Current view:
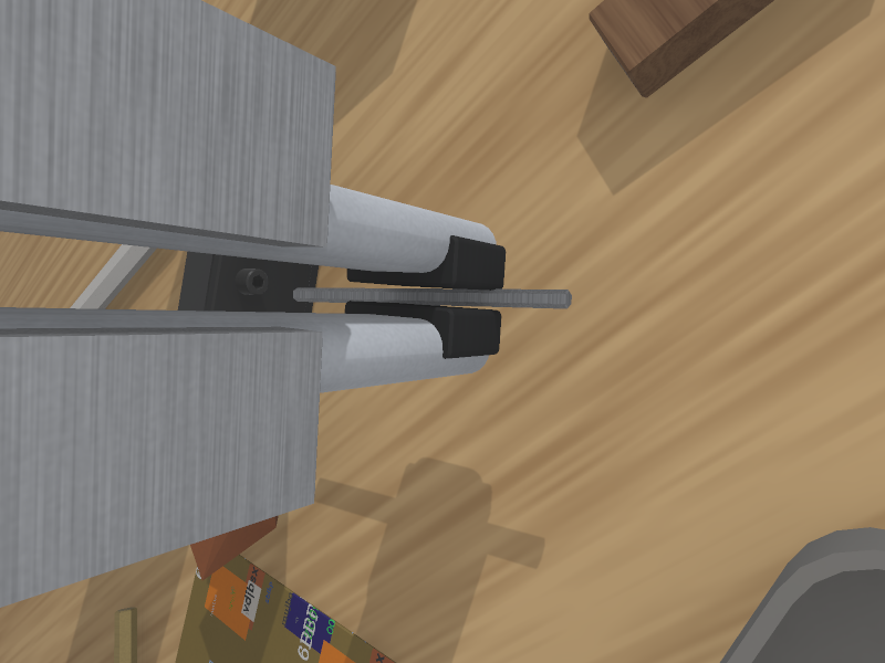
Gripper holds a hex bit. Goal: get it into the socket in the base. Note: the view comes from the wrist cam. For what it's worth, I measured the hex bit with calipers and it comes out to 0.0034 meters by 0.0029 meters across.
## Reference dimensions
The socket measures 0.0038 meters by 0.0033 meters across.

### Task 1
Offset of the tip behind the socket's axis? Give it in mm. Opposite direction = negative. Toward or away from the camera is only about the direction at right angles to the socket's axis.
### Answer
-2.2
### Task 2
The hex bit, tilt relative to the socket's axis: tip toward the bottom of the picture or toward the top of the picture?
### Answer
Down
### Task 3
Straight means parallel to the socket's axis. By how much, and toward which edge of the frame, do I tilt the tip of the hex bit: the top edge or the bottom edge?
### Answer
2° toward the top edge
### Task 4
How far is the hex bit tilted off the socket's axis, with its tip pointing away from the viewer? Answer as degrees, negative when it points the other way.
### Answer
0
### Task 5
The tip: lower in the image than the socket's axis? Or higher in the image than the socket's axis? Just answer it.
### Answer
Lower
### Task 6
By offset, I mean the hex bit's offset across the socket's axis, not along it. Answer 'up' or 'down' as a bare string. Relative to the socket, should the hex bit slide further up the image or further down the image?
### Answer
up
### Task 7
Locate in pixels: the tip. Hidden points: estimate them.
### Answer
(297, 294)
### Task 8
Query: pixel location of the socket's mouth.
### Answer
(258, 282)
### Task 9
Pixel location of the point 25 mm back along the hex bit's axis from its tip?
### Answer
(375, 295)
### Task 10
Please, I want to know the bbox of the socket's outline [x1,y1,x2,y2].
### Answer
[252, 275, 263, 289]
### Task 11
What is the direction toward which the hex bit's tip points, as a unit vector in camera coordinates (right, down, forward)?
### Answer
[-0.82, -0.05, 0.57]
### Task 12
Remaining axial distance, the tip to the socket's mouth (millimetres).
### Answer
18.0 mm
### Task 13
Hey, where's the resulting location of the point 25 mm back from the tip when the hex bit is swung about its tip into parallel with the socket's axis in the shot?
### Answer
(374, 300)
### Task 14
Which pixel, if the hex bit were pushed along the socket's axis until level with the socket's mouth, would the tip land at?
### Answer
(250, 291)
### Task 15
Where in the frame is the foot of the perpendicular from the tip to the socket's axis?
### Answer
(304, 284)
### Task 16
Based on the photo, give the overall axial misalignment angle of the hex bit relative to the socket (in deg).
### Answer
2°
